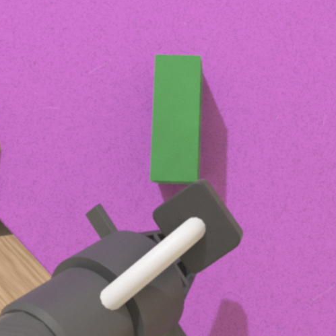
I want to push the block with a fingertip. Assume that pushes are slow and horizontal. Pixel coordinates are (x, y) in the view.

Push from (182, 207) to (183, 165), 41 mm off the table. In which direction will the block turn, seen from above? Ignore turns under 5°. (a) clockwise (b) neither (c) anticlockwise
b
